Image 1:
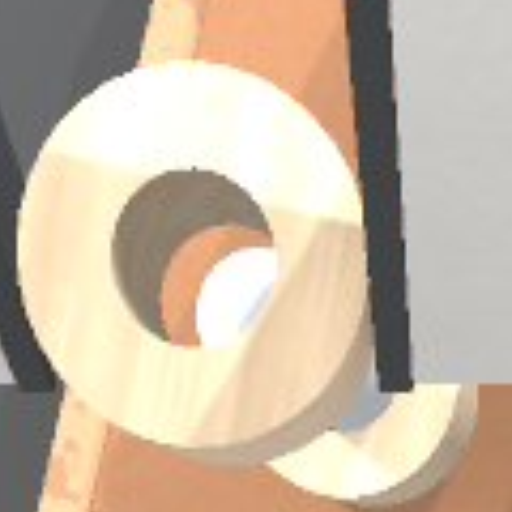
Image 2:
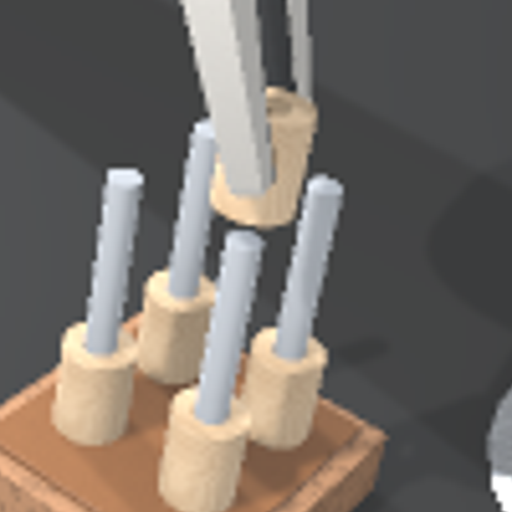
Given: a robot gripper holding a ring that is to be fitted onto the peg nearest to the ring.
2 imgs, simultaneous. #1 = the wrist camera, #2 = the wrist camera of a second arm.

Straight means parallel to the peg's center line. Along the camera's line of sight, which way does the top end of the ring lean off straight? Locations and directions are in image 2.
Away from the camera
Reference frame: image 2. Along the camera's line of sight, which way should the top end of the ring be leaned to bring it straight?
Toward the camera
